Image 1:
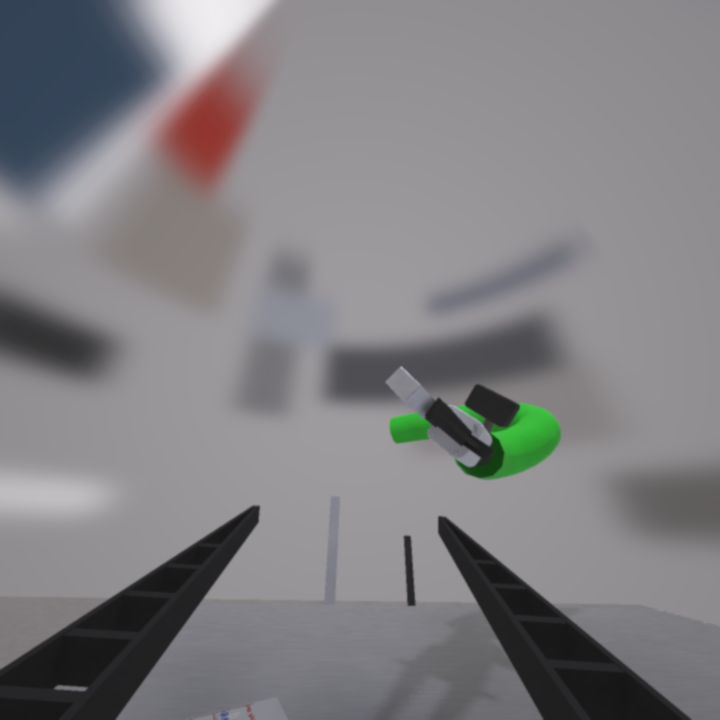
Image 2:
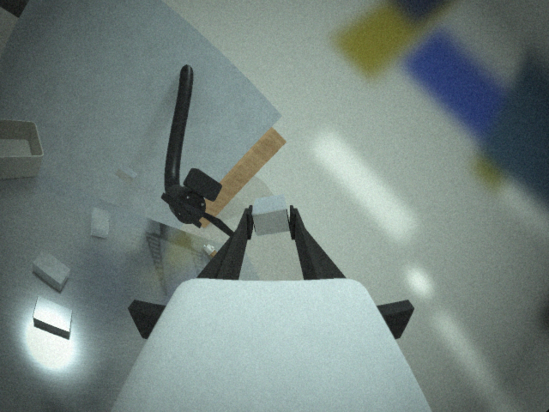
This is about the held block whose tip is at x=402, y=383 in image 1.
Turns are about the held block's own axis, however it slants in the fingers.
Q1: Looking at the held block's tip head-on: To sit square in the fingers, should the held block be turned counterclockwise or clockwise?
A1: counterclockwise

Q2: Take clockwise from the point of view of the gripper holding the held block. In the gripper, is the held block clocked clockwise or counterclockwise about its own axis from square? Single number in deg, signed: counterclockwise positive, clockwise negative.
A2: +10.5

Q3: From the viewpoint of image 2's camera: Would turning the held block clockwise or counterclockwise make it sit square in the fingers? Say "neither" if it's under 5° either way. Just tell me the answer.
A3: clockwise

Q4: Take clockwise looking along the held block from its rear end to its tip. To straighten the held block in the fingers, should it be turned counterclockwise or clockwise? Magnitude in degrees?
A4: 10.5° clockwise

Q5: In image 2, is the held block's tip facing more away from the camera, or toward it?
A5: away
